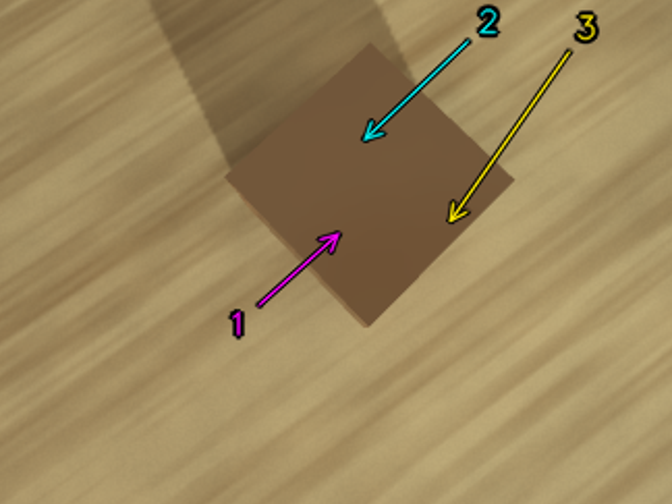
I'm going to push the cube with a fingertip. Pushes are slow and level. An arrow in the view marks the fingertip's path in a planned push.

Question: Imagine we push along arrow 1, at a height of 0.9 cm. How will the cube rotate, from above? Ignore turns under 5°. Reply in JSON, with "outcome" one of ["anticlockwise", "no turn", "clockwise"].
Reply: {"outcome": "no turn"}
